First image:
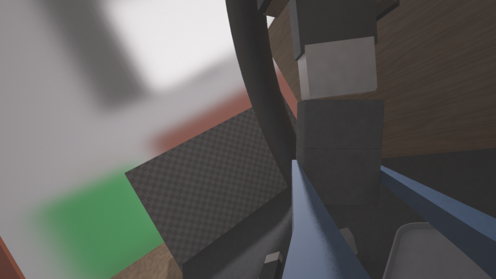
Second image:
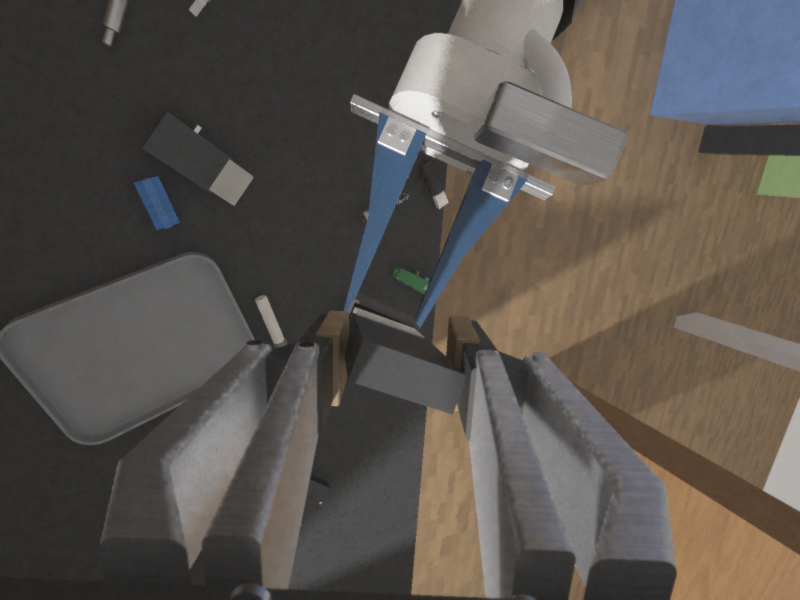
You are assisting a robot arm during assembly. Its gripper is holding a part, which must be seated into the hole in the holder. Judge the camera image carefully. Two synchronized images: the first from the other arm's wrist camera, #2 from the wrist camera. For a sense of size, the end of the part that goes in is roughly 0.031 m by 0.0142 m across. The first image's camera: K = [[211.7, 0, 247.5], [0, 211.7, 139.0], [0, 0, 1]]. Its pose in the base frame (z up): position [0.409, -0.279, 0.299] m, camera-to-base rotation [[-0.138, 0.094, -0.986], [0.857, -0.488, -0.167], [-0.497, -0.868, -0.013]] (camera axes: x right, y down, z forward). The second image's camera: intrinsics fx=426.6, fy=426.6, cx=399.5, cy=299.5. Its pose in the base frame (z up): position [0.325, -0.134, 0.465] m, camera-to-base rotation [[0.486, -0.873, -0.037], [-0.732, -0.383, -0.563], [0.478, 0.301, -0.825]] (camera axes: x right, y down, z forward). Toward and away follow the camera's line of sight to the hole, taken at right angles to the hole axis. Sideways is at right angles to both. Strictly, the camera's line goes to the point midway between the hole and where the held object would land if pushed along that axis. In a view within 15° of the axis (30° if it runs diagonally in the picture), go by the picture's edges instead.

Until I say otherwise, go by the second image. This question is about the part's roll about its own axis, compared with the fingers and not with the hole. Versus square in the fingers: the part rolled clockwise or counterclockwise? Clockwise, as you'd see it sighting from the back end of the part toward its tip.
clockwise
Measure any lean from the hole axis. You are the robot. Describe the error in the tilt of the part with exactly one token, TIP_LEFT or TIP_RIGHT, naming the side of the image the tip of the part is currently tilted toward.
TIP_LEFT
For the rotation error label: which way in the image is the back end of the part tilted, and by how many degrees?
Right, 7°
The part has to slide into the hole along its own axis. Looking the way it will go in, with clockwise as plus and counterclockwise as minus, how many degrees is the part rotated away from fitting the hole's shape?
-3°
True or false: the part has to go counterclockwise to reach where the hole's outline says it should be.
False.
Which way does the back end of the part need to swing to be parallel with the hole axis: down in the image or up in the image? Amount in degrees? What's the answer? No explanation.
3° up
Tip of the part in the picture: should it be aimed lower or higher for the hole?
lower
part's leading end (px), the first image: [337, 96]
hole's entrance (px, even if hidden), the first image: [337, 101]
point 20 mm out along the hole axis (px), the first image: [338, 59]
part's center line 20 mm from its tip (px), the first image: [333, 54]
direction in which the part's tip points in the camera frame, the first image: [0.13, 0.99, 0.10]
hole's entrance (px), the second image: [379, 330]
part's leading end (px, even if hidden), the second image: [379, 331]
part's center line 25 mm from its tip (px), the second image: [386, 341]
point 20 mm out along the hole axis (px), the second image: [379, 336]
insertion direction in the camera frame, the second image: [-0.04, -0.07, 1.00]
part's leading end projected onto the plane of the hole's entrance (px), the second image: [379, 330]
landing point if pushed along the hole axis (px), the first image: [336, 101]
